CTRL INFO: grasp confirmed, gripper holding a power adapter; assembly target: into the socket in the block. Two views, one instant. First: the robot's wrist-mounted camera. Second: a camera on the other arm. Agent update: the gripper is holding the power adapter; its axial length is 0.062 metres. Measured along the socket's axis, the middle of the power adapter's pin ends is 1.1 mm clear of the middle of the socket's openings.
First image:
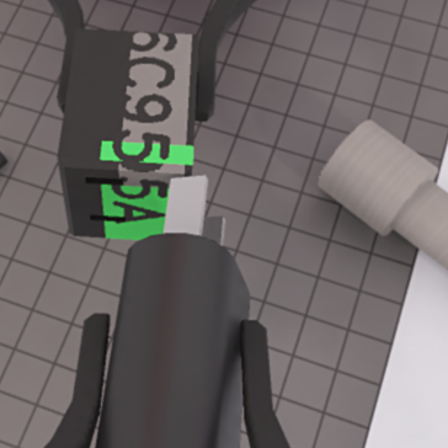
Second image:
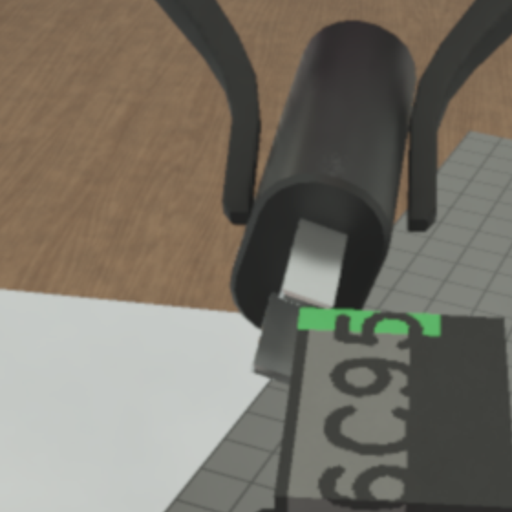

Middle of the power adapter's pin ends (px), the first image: (199, 198)
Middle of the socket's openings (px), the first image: (106, 200)
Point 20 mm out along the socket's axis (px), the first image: (95, 296)
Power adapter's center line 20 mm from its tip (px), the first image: (187, 295)
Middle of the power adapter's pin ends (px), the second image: (289, 342)
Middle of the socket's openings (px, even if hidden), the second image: (428, 381)
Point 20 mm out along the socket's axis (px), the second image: (428, 287)
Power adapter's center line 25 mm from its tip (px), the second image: (317, 227)
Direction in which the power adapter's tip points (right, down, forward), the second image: [-0.09, 0.65, -0.75]
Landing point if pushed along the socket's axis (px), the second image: (288, 347)
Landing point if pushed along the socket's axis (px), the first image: (199, 193)
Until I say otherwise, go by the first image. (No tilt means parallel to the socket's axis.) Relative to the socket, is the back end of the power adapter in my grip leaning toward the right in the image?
No
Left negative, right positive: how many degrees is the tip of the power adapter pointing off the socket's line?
3°
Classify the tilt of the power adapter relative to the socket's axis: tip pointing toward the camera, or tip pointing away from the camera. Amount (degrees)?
1° away
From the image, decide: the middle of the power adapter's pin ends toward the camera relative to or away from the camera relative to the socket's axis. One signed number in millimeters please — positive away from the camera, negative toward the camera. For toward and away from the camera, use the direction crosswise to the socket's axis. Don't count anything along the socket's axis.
-4.9
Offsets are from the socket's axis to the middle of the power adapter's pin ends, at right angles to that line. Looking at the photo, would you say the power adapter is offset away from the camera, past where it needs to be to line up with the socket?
No
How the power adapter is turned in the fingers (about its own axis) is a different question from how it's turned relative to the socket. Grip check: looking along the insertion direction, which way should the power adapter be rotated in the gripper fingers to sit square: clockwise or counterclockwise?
Clockwise
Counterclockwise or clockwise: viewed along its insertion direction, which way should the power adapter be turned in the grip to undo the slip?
It should be turned clockwise in the grip.
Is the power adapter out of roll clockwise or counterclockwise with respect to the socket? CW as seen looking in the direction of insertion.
Counterclockwise
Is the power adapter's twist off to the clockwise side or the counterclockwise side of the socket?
counterclockwise
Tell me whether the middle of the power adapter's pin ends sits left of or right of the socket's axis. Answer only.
Right
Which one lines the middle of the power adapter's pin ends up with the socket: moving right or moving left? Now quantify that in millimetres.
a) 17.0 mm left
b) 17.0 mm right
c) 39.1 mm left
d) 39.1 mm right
a
